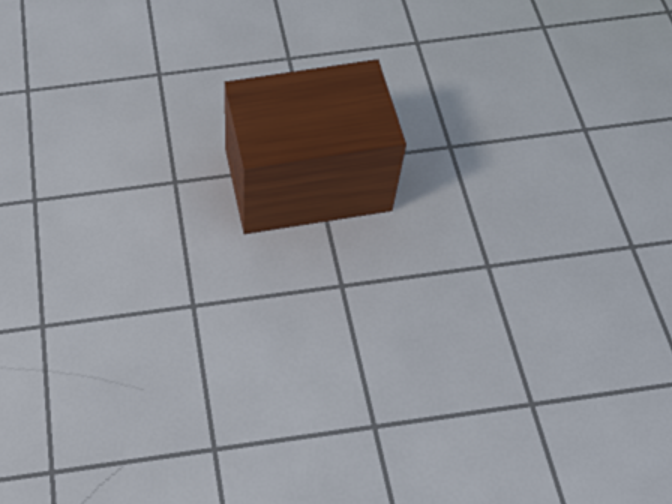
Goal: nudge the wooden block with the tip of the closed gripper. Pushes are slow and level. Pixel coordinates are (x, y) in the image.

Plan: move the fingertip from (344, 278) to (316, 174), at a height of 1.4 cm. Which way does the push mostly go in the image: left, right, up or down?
up

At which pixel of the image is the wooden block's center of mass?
(310, 147)

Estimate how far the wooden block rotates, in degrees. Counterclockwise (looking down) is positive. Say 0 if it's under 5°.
0
